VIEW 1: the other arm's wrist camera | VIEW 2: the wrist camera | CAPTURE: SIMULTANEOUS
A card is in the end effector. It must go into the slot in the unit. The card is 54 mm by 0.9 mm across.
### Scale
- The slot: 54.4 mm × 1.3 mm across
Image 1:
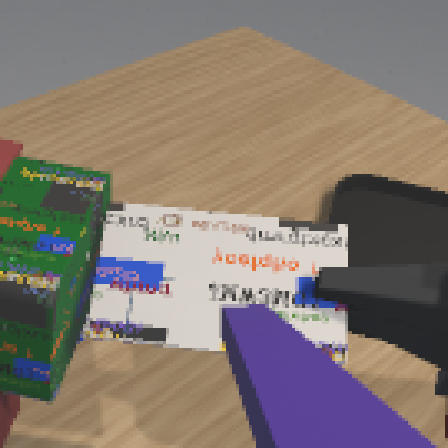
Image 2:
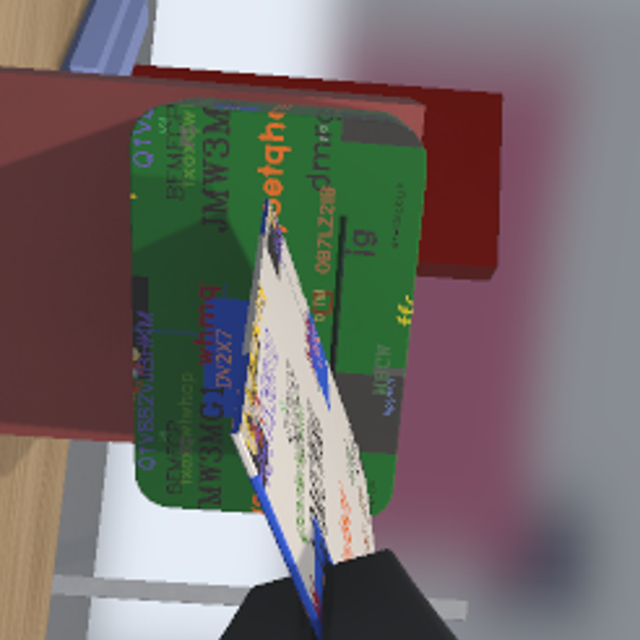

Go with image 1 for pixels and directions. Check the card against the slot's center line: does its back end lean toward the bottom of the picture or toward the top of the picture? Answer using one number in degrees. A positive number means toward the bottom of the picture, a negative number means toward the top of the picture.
-5
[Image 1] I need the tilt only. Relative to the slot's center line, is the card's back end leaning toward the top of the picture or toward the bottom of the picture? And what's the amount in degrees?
5° up
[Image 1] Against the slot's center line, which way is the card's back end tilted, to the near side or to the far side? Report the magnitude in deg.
2° to the far side
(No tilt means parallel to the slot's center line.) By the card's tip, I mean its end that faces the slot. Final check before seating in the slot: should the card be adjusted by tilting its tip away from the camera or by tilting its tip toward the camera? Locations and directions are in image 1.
It should be adjusted by tilting its tip 2° away from the camera.
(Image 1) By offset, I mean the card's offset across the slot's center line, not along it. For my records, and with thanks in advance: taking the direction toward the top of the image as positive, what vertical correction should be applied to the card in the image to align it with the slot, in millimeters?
+6 mm
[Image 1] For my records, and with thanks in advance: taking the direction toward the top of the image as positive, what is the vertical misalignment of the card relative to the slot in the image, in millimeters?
-6 mm
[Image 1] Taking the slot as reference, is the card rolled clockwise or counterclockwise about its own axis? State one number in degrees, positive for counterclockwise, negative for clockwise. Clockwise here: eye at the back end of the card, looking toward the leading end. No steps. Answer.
22
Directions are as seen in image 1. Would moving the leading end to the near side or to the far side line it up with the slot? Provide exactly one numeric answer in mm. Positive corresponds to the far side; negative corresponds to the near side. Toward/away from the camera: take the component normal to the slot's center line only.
2
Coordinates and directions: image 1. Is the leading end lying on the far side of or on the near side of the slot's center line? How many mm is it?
2 mm to the near side
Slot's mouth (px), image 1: [88, 248]
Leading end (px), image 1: [97, 266]
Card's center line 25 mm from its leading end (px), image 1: [169, 274]
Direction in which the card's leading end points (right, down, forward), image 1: [-0.99, -0.10, 0.12]
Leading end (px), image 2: [317, 341]
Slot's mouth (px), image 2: [333, 362]
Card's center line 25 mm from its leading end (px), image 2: [320, 400]
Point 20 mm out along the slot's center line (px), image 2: [332, 399]
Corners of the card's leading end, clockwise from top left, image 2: [267, 207], [272, 205], [361, 458], [357, 459]
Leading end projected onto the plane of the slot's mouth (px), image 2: [318, 334]
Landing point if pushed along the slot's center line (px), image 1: [84, 263]
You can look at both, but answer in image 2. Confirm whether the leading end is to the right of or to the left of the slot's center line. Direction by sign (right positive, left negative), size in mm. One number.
-3
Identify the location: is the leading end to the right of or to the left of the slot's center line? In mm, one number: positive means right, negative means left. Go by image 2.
-3
